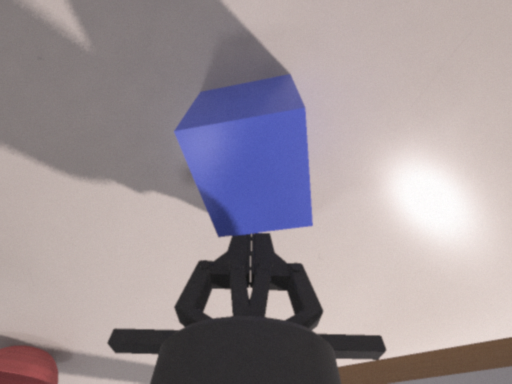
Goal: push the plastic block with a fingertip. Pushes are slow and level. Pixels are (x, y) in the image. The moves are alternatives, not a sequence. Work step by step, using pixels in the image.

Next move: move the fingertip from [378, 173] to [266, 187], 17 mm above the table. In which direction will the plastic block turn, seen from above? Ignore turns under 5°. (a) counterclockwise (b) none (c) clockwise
Center of mass: [254, 156]
Looking along the push, its line passes 20 mm left of the center of mass.
Pushing on the left turns it clockwise.
Answer: c

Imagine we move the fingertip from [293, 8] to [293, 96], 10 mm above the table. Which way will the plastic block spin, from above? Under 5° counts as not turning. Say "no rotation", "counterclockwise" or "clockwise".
Center of mass: [254, 156]
Looking along the push, its line passes 17 mm left of the center of mass.
Pushing on the left turns it clockwise.
Answer: clockwise
